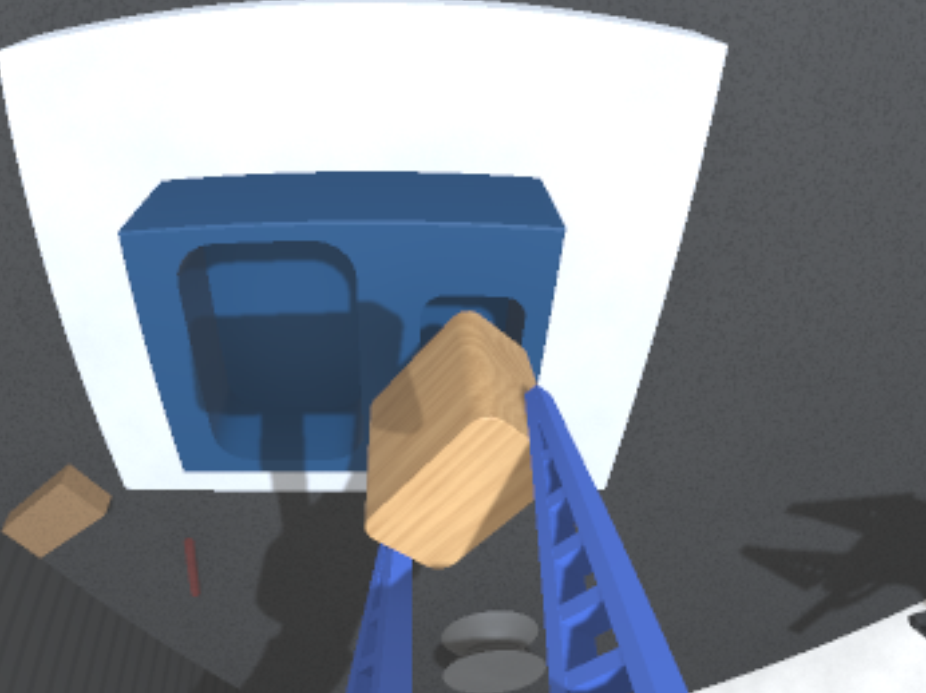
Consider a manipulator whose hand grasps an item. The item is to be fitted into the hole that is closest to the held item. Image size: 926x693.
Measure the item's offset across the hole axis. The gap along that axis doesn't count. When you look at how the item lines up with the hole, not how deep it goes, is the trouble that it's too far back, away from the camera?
No

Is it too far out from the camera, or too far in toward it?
Too far in toward the camera, 4.1 mm.

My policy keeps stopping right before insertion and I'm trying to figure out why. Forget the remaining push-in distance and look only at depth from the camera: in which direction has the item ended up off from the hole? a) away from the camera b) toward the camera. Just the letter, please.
b

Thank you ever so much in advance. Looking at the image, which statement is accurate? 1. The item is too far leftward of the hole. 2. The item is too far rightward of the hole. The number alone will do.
1

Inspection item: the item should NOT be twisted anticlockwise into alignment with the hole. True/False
False

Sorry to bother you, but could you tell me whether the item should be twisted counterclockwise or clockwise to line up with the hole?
Counterclockwise

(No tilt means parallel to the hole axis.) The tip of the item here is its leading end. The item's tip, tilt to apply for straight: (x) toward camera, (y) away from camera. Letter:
x

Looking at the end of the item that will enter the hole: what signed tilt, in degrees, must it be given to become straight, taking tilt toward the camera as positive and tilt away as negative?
5°
